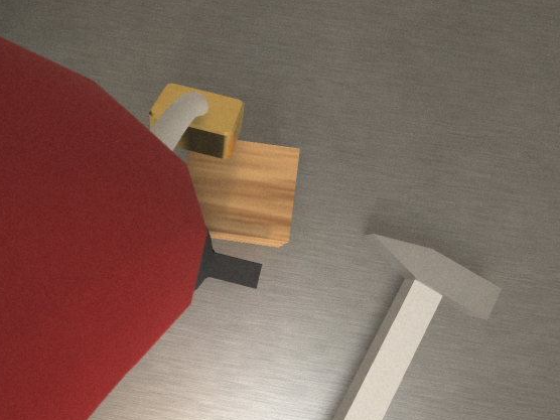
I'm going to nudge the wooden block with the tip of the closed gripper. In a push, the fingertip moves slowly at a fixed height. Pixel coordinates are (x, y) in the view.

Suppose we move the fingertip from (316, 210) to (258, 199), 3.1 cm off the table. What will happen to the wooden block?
It slides along with almost no turn.
